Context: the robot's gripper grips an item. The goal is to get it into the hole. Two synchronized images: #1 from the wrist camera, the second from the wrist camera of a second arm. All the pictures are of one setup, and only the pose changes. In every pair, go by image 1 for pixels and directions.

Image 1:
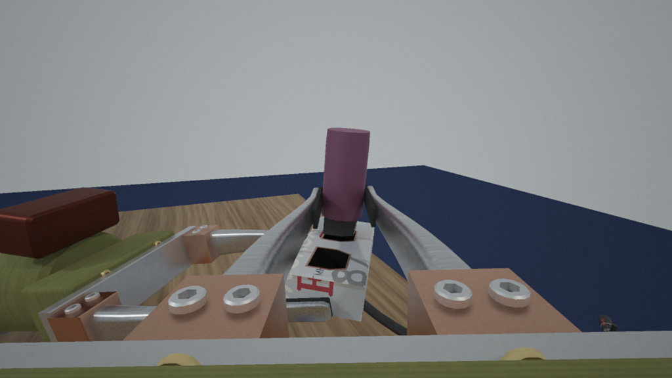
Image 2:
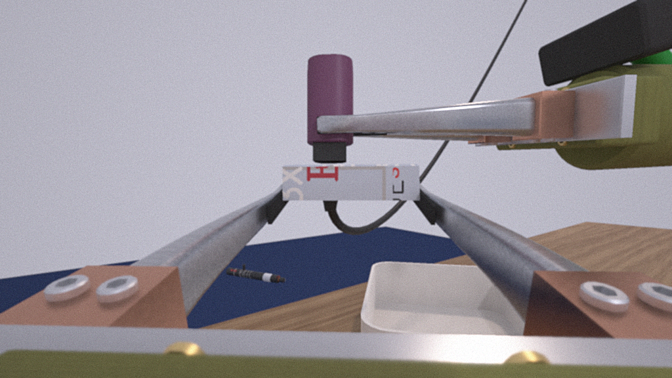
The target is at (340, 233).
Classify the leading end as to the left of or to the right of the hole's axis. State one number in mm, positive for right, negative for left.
0.0
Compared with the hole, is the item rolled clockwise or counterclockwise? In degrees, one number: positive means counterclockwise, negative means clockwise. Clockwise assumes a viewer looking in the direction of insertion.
0
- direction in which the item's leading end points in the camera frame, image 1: [-0.07, 0.96, 0.28]

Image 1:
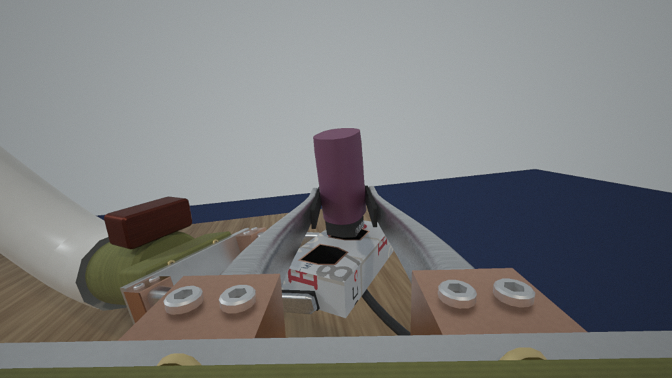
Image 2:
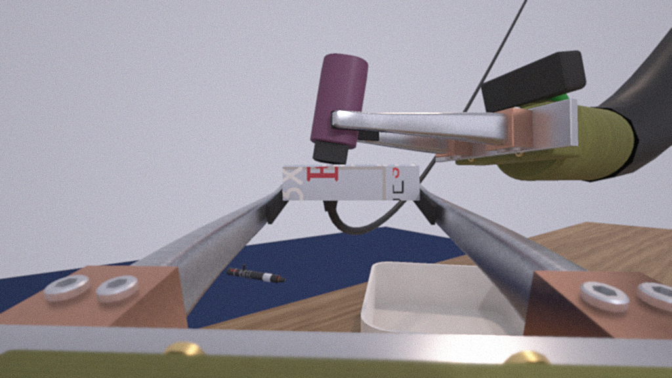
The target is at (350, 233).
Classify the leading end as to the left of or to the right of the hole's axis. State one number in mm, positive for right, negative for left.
-1.8
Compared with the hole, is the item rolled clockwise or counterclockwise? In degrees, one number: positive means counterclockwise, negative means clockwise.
1
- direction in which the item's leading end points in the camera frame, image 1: [0.10, 0.92, 0.38]

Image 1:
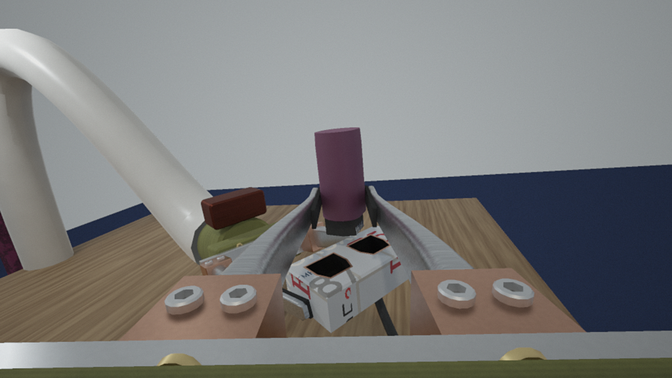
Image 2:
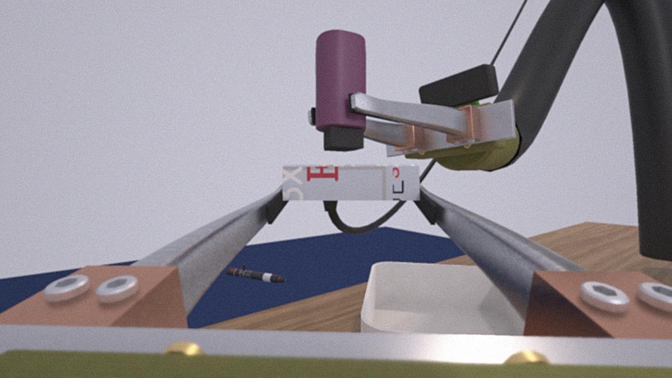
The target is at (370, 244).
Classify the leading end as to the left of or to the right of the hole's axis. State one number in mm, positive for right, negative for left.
-11.2
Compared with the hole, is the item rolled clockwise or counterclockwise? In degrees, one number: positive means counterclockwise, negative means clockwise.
25
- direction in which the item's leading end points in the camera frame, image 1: [0.09, 0.96, 0.27]
